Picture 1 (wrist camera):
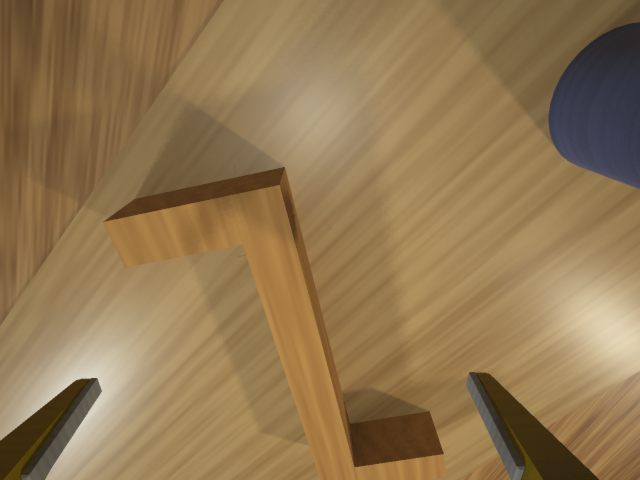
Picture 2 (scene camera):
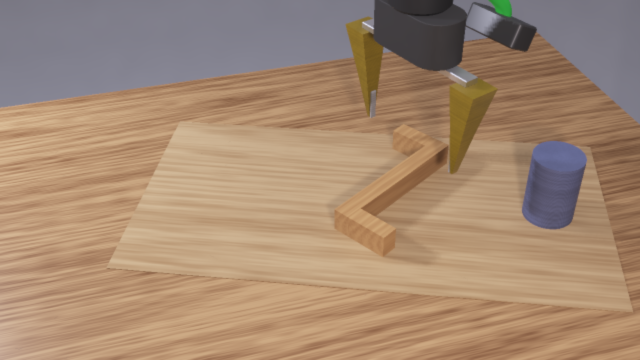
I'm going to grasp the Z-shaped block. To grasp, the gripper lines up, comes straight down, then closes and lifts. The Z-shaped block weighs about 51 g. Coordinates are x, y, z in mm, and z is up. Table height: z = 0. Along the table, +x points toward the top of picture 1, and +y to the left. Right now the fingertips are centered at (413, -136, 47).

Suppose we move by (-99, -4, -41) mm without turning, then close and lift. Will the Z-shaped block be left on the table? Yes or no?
Yes

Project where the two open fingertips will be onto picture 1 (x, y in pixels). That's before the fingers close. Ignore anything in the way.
(199, 465) and (412, 461)

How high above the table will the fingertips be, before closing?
6 mm

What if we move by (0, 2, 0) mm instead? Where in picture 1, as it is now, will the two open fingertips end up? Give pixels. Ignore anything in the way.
(92, 383) and (458, 378)

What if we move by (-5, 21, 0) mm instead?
(36, 396) and (396, 391)
